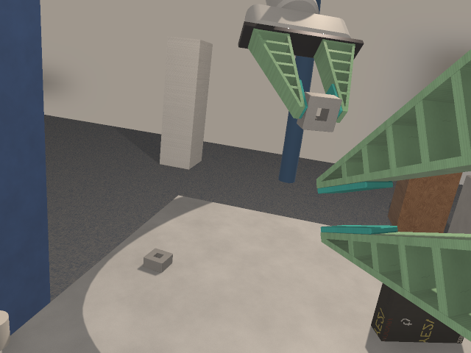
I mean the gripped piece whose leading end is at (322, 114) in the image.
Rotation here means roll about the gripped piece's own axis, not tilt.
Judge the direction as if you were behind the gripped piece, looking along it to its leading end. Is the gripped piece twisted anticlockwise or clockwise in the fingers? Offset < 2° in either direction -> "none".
none
